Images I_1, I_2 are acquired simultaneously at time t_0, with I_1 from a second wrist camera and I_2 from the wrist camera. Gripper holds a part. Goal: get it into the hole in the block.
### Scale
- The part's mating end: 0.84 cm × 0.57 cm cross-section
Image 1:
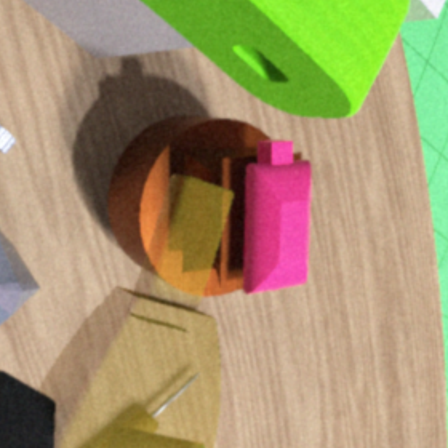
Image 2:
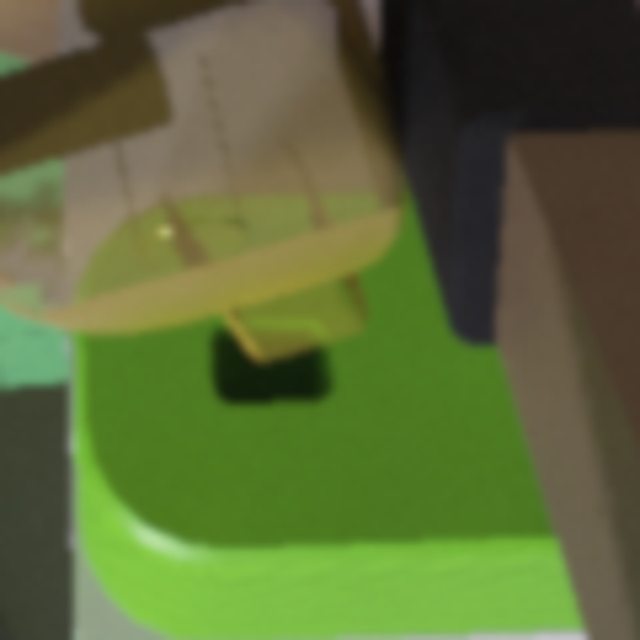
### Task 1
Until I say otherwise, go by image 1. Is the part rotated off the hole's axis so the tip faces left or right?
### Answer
left
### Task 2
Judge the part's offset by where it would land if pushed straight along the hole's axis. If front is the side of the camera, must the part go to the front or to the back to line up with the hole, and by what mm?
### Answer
To the back, 4.7 mm.
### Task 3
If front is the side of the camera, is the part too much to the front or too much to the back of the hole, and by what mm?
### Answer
Too much to the front, 4.7 mm.
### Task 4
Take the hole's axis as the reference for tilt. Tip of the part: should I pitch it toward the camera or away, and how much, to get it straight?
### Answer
Away, 3.2°
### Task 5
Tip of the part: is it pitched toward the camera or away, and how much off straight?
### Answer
Toward, 3.2°
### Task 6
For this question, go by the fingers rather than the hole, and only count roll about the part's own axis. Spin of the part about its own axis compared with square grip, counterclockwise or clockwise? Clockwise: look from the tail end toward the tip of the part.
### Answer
counterclockwise
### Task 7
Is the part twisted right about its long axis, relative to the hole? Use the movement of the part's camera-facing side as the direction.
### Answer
no
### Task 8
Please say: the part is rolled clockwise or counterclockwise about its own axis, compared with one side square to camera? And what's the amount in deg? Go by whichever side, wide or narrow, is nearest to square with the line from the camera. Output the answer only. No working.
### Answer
clockwise, 22.0°
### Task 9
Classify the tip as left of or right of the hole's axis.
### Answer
right
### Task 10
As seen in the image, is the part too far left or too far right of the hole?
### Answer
Too far right
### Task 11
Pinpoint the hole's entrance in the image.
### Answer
(261, 64)
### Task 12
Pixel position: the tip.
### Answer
(202, 183)
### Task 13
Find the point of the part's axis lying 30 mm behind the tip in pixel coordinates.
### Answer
(135, 386)
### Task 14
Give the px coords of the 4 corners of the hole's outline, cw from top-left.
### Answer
(229, 46), (251, 44), (292, 82), (269, 82)
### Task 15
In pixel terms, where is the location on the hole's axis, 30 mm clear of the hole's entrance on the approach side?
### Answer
(154, 229)
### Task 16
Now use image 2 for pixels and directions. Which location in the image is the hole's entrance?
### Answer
(271, 361)
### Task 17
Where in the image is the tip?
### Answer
(303, 307)
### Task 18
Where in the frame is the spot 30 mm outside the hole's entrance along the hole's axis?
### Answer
(301, 178)
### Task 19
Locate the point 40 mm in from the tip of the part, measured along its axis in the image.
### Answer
(152, 67)
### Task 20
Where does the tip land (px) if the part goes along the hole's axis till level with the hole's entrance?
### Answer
(281, 427)
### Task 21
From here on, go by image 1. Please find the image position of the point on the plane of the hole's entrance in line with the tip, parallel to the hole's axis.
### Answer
(278, 61)
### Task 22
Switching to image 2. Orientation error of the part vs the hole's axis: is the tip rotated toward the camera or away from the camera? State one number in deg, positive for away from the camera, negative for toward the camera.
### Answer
+9.1
